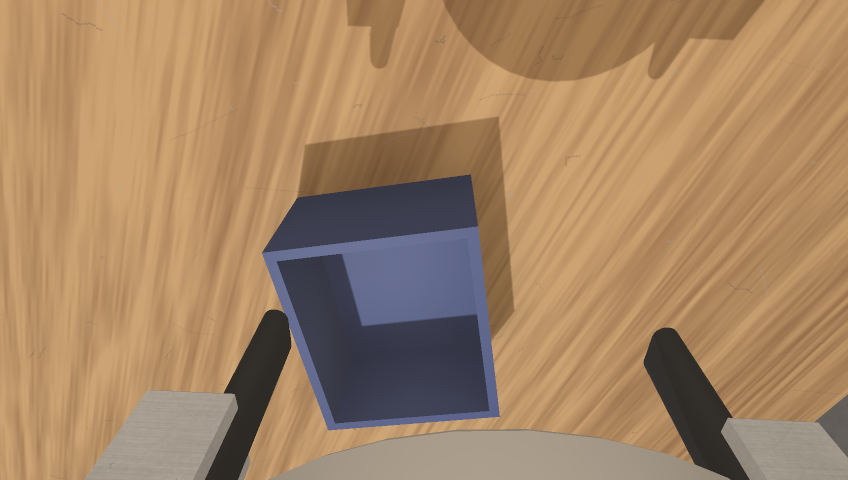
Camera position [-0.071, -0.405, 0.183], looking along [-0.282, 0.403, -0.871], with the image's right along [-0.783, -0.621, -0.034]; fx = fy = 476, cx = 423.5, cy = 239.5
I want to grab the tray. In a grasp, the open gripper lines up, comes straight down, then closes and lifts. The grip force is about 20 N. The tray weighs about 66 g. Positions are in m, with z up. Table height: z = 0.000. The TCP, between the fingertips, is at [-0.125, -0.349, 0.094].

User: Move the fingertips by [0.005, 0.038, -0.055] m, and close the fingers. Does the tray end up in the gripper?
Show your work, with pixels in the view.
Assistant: Open fingertips: [267, 286] and [498, 296]
Their height above the table: 0.039 m
Way in: clear.
The fingers overlap it by 0.006 m from their tips.
Width at the pads: 0.076 m
Once gripped, the pads press on it about 10° from head-on.
Weight: about 66 g
Center of mass: [398, 299], 0.019 m horizontally from the middle of where it's gripped
The pads can hold that.
Answer: Yes

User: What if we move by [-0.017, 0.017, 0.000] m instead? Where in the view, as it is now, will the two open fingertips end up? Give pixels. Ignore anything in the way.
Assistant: [315, 397] and [637, 413]

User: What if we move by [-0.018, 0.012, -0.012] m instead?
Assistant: [335, 359] and [637, 374]
